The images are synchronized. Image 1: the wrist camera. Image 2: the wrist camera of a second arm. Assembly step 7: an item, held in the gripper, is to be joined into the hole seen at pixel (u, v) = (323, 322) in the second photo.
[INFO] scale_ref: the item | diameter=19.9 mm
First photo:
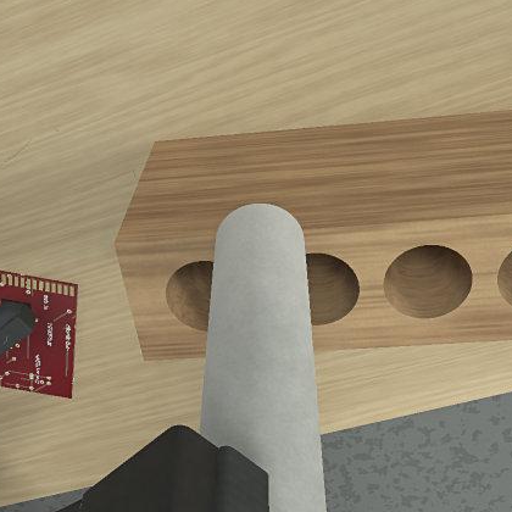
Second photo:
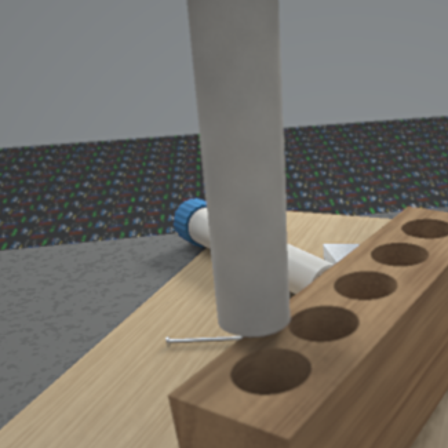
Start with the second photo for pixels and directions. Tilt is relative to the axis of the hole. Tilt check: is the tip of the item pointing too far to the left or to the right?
left
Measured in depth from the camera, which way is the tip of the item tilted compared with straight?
Toward the camera
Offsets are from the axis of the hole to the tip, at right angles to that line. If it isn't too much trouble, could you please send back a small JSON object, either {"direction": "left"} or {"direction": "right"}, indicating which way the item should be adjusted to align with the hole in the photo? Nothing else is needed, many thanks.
{"direction": "right"}
